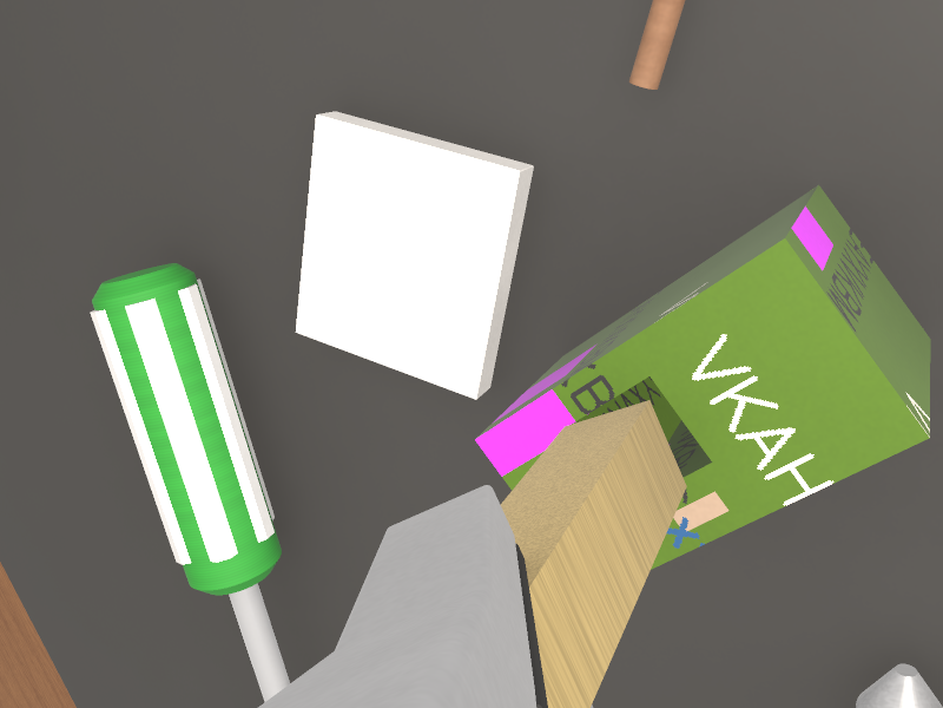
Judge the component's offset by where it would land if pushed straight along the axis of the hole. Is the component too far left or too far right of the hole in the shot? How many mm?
Left, 1.1 mm

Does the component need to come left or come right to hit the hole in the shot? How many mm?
Right, 1.1 mm

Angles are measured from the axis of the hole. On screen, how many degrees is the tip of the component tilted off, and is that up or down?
2°, down

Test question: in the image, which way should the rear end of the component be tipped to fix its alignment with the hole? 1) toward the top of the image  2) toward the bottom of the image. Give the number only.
2

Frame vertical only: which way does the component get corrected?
Toward the top

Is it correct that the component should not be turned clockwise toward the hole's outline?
Yes

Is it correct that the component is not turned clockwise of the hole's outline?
No

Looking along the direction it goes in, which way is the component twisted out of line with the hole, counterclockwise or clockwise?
It's twisted 14° clockwise out of line.

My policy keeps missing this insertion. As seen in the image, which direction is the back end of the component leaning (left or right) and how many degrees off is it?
Right, 2 degrees

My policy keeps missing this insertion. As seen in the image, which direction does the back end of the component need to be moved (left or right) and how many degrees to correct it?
Left, 2 degrees
